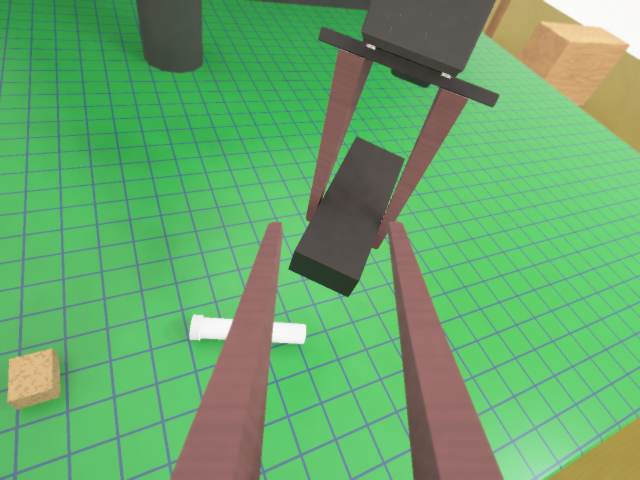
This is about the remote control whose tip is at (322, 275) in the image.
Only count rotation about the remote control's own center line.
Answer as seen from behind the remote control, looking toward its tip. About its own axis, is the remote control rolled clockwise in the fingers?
no

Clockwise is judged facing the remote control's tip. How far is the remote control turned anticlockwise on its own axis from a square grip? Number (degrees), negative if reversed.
-4
